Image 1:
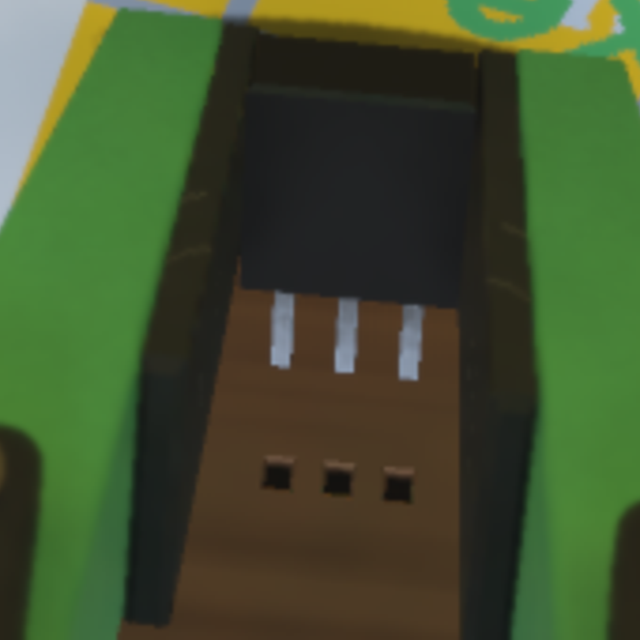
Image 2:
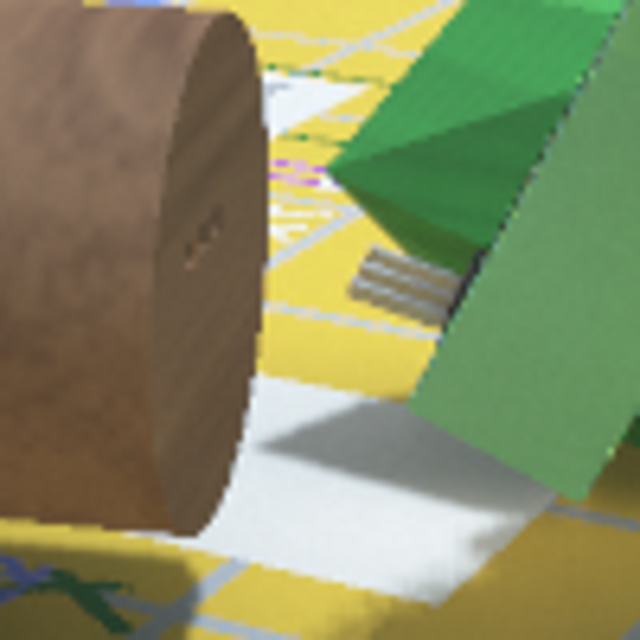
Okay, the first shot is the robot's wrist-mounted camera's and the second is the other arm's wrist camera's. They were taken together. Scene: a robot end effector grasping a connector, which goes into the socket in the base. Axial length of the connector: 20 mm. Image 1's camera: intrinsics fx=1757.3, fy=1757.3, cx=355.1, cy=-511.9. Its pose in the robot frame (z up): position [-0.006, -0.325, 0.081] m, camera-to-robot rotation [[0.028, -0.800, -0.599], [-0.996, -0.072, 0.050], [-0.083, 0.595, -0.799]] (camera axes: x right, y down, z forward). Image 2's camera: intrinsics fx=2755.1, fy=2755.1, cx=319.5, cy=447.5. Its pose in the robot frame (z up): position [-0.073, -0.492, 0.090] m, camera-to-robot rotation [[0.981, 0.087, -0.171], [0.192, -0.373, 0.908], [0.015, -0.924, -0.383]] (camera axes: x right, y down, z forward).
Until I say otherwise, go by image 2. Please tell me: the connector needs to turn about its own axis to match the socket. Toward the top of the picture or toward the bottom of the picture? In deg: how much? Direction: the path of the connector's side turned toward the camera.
0°
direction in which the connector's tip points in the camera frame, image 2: [-0.94, -0.34, 0.06]
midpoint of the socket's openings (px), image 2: (205, 236)
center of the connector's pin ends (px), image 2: (358, 269)
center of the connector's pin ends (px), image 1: (344, 364)
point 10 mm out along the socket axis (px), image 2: (353, 247)
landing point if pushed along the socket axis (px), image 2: (205, 257)
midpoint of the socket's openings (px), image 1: (338, 479)
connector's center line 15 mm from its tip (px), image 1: (359, 145)
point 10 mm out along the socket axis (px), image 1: (342, 394)
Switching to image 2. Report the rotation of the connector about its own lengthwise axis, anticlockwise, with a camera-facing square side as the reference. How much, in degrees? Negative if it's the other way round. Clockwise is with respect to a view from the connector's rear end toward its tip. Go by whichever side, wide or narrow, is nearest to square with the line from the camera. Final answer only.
21
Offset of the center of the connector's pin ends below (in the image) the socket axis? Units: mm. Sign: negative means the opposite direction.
1
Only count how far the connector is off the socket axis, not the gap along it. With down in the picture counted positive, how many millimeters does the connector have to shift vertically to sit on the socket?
-1 mm
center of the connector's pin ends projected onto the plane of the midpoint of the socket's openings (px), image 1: (340, 453)
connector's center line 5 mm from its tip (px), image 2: (430, 295)
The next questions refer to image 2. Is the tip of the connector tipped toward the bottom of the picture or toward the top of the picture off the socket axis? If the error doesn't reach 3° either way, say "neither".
up
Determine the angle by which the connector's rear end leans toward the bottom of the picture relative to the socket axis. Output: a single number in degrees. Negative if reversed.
15
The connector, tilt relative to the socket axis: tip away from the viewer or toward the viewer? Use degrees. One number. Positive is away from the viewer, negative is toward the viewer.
-5
